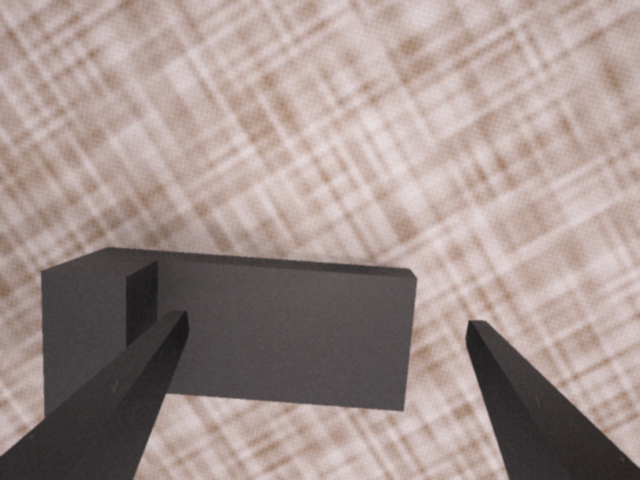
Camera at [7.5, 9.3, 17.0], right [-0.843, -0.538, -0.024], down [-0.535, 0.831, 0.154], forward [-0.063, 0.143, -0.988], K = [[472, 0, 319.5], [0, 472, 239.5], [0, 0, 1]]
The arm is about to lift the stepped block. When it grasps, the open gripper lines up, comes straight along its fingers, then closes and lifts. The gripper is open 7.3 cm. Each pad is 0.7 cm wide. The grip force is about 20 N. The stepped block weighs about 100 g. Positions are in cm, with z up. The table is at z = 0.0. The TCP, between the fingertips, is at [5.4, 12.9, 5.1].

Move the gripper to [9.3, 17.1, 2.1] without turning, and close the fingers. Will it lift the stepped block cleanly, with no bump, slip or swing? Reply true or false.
true

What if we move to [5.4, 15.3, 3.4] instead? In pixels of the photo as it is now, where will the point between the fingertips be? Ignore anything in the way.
[283, 372]

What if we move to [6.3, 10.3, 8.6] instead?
[361, 247]
